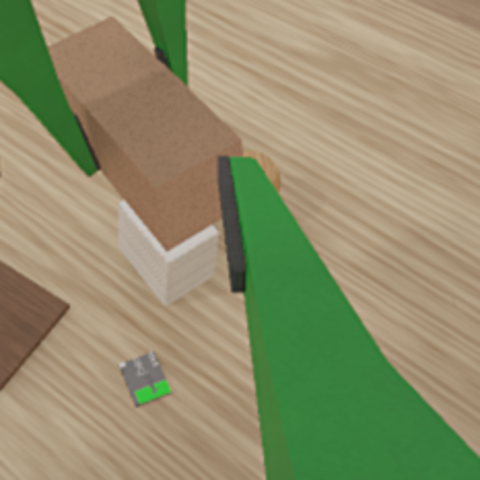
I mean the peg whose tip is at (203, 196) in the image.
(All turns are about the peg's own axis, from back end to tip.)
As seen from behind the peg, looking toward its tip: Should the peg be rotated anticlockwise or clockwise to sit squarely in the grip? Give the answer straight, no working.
clockwise

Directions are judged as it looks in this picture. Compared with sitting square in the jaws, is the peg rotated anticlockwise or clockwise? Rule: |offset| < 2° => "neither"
clockwise

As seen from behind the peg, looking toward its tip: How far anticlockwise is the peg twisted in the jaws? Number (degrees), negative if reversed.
+8

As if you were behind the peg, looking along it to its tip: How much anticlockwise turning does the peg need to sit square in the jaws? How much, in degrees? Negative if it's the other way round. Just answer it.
-8
